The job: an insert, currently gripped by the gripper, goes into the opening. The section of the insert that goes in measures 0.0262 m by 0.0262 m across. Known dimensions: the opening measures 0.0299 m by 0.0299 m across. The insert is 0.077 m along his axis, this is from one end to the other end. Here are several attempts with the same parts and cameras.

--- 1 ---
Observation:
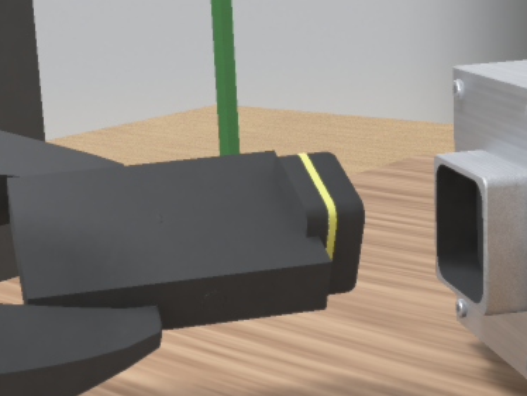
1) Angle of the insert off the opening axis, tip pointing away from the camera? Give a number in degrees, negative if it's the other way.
3
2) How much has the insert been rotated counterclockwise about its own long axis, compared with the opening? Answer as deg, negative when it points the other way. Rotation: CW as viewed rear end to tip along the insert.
-23
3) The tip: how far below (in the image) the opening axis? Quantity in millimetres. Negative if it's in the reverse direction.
-5.5
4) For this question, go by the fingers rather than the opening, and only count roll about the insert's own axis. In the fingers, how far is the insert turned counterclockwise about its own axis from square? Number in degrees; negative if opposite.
0
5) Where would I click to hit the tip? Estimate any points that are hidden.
x=342, y=220
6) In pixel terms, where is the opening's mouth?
x=458, y=232
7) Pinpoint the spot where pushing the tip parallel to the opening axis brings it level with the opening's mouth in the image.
x=459, y=209
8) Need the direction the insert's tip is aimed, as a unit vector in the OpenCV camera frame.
[0.98, -0.10, 0.18]

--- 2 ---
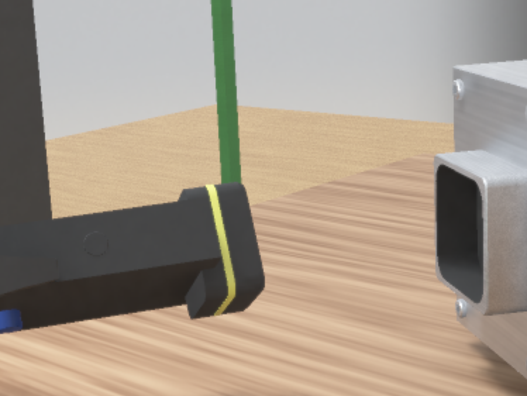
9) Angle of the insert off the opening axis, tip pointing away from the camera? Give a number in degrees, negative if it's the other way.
3
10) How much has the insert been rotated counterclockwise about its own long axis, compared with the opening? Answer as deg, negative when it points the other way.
30
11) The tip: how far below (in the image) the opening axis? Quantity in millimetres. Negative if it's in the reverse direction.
-1.6
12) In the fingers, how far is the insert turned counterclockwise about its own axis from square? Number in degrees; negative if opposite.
10
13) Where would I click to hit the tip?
x=244, y=247
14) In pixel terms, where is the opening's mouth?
x=458, y=232
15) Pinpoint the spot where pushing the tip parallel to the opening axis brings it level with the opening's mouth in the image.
x=462, y=225
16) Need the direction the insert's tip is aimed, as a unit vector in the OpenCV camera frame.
[0.97, -0.14, 0.18]

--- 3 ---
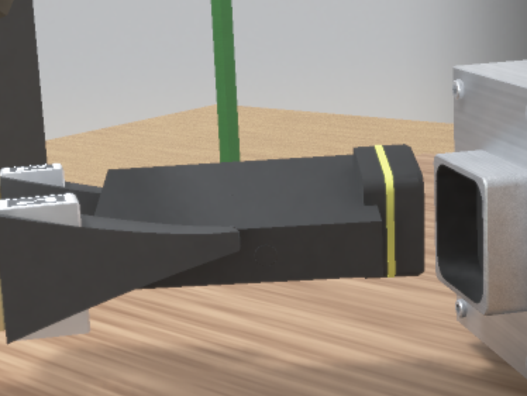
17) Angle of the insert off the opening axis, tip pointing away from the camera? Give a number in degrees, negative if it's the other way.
-11
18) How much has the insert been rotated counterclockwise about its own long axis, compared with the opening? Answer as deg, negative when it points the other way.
-8
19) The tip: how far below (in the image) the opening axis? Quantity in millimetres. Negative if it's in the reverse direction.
-6.7
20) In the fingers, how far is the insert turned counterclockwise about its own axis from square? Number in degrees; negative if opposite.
-14
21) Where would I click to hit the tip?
x=417, y=208
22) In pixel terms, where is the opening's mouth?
x=458, y=232
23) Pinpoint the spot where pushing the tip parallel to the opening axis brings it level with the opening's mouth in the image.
x=455, y=204
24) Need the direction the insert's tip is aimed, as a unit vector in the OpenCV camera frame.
[1.00, -0.06, -0.08]

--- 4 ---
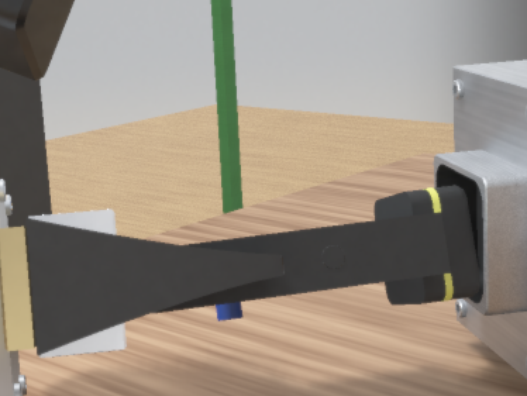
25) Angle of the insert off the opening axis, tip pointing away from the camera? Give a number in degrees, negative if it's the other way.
2
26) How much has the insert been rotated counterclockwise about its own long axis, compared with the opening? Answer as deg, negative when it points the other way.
18
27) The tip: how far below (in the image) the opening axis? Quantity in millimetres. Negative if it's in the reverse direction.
2.4
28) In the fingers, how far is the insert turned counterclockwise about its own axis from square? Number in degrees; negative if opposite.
0
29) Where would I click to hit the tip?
x=452, y=242
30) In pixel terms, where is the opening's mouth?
x=458, y=232
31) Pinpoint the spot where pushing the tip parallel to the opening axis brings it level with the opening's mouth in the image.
x=460, y=242
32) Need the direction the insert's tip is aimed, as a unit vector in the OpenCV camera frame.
[0.98, -0.12, 0.17]

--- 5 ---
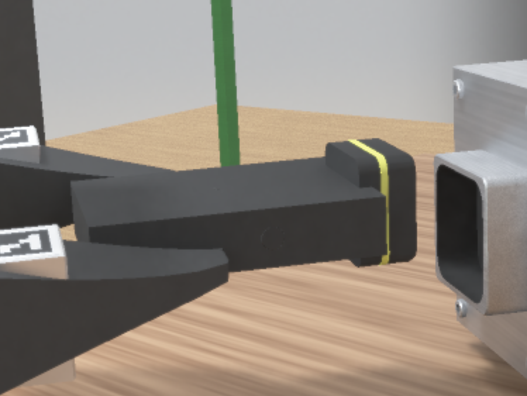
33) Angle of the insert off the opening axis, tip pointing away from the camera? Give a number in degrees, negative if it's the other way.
2
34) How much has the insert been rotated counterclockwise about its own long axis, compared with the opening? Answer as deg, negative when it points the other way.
-1
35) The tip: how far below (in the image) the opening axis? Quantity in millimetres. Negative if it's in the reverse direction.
-9.7
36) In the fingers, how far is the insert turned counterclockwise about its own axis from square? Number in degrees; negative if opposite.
6
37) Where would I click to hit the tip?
x=397, y=197
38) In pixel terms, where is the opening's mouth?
x=458, y=232
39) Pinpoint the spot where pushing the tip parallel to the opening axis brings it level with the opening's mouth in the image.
x=452, y=192
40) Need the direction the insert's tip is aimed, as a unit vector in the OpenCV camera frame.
[0.98, -0.10, 0.15]

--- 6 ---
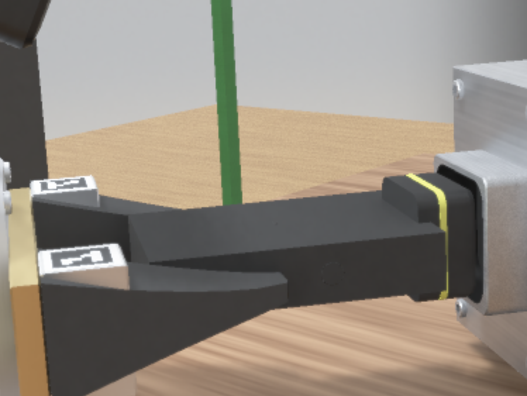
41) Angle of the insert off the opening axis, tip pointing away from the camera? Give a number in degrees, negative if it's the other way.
0
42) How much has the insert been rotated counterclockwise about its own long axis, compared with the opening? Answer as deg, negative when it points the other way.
0
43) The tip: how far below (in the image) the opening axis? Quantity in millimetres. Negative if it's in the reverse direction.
0.0
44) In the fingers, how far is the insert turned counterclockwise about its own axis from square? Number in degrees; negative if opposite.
0
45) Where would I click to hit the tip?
x=455, y=232
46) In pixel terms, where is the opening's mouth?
x=458, y=232
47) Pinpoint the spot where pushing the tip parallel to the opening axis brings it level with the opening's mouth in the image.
x=458, y=232
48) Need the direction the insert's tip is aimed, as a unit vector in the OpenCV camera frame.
[0.99, -0.09, 0.12]

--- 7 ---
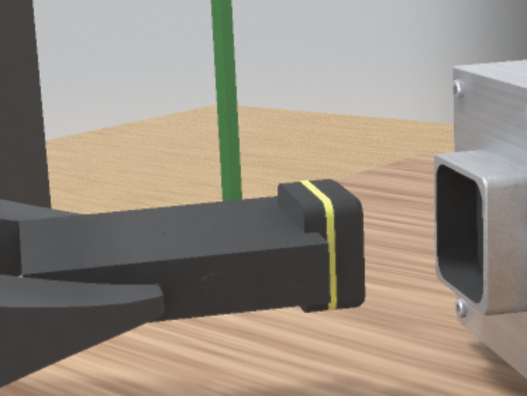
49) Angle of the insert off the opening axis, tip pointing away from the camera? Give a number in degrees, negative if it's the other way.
0
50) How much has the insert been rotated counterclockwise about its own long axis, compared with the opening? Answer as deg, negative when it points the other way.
-1
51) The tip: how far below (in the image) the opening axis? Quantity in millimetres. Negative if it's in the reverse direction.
-0.6
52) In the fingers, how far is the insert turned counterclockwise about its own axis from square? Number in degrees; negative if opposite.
0
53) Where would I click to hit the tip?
x=348, y=240
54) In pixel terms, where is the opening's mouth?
x=458, y=232
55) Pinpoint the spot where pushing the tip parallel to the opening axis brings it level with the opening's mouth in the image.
x=461, y=229
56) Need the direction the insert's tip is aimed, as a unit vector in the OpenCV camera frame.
[0.99, -0.09, 0.12]
